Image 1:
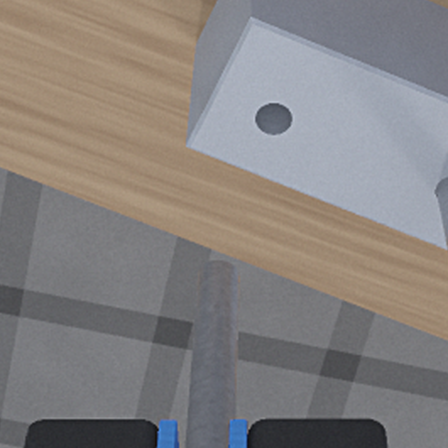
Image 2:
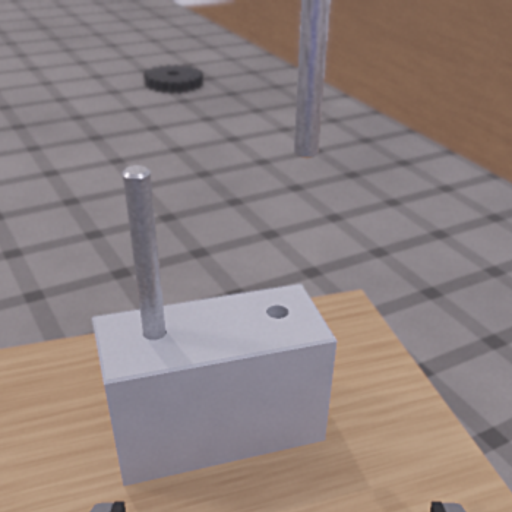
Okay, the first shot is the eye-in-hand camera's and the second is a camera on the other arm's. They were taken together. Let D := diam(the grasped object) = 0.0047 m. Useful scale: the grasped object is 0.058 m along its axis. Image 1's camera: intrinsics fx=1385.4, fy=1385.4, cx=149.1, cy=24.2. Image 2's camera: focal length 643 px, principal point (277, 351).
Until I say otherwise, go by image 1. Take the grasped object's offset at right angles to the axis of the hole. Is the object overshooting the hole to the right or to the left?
left
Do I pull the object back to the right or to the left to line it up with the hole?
right
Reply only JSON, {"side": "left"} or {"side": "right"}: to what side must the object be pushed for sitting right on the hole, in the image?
{"side": "right"}
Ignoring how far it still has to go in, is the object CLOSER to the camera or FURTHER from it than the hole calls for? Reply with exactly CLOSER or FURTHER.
FURTHER
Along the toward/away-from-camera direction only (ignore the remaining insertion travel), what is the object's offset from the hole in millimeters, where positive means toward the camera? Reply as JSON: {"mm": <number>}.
{"mm": -0.8}
